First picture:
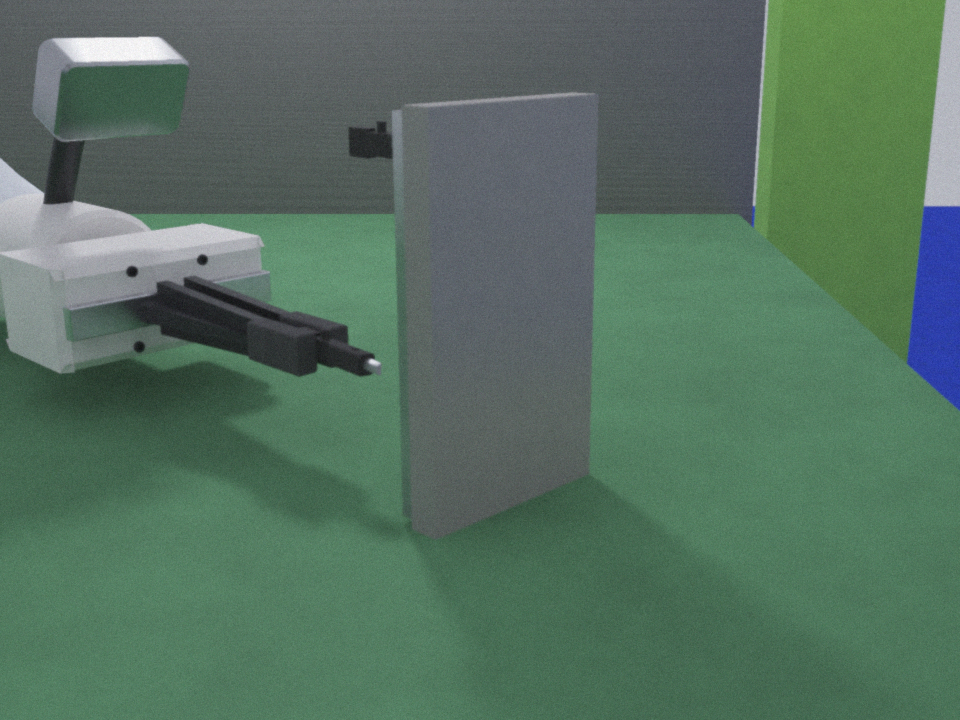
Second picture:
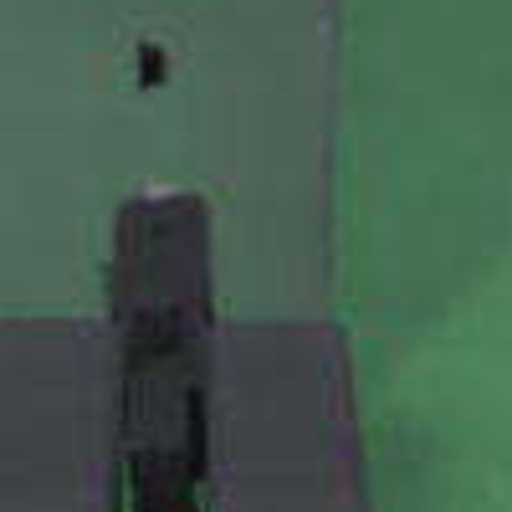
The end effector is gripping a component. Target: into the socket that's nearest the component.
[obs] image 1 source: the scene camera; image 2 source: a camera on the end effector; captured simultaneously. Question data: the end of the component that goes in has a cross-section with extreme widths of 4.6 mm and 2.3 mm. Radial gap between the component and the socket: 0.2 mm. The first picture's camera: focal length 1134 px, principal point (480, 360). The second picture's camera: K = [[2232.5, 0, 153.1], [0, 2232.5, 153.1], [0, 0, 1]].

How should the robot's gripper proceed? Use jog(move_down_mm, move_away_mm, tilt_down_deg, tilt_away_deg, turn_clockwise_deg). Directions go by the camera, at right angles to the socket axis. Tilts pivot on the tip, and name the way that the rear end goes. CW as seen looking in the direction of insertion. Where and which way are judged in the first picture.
jog(-0.5, 1.1, 2, 1, 5)
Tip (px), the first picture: (378, 369)
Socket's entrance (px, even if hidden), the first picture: (435, 386)
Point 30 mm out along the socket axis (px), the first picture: (377, 367)
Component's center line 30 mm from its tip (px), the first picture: (326, 349)
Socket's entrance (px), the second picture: (152, 66)
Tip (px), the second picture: (164, 205)
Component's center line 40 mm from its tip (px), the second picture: (163, 466)
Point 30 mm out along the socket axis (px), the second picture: (149, 217)
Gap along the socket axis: 28 mm
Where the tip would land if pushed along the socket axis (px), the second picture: (165, 66)
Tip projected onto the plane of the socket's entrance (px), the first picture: (432, 386)
